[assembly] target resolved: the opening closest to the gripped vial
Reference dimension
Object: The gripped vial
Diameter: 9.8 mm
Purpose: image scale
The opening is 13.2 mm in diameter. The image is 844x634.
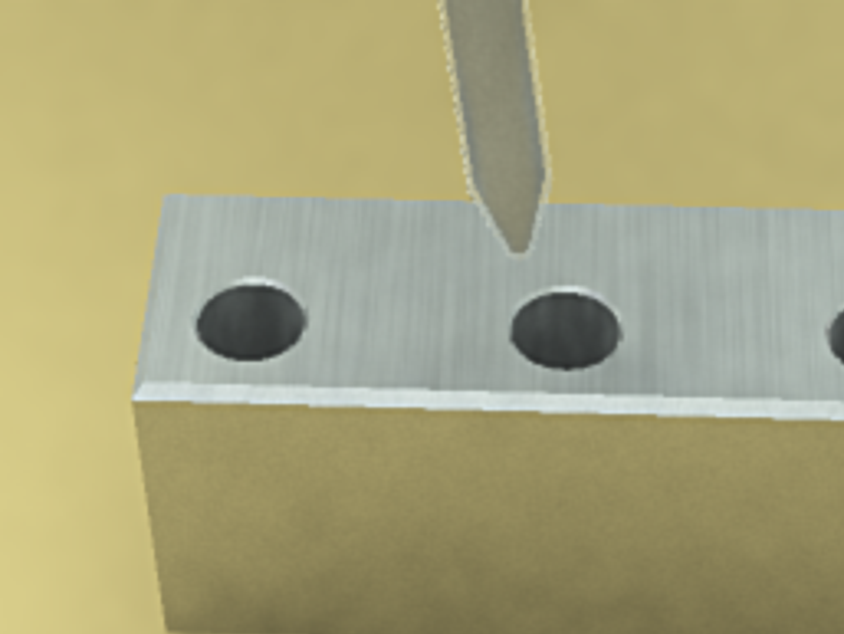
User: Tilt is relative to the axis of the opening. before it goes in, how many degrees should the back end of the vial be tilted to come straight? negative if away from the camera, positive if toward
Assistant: +19°

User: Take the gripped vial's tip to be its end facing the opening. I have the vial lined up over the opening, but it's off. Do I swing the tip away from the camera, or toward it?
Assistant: Away from the camera.

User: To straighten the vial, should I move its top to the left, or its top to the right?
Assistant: Top to the right

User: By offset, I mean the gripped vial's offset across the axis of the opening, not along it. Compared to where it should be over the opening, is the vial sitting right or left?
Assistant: left

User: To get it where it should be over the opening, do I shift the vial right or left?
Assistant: right
